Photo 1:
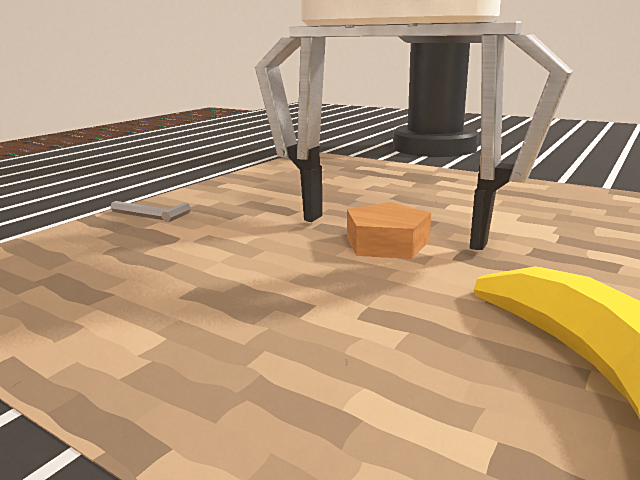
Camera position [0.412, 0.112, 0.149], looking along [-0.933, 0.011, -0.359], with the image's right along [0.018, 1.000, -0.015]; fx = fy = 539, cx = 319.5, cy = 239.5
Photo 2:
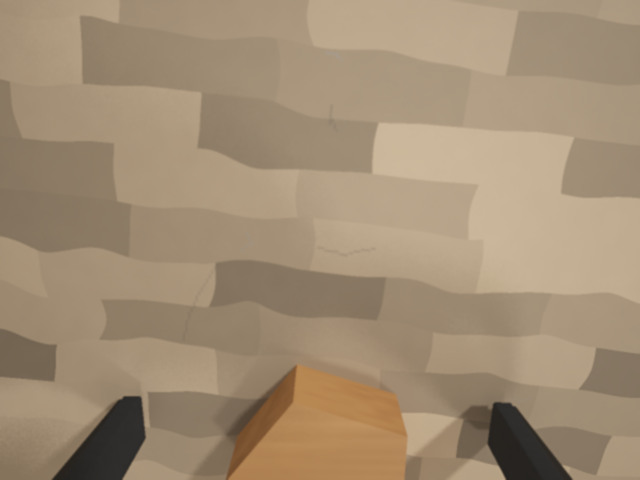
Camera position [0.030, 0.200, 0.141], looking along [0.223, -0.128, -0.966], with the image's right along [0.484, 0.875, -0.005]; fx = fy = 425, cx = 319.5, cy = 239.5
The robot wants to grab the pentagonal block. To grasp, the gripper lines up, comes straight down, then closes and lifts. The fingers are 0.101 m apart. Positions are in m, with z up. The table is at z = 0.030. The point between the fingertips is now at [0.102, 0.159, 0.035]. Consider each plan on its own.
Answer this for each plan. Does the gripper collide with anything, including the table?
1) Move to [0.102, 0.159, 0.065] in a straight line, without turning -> No
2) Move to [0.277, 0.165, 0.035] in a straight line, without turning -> Yes
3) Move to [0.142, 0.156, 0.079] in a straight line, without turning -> No
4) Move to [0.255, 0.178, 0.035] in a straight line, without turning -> Yes
